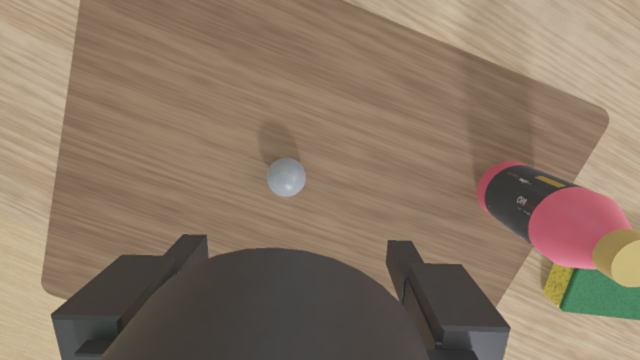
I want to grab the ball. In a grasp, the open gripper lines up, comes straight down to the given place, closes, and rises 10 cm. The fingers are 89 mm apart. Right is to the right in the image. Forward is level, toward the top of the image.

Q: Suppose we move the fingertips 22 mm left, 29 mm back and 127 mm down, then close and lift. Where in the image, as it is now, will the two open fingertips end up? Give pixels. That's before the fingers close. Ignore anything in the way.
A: (235, 207) and (333, 210)

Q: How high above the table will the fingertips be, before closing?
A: 20 mm

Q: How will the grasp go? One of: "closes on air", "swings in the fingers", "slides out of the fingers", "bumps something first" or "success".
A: closes on air
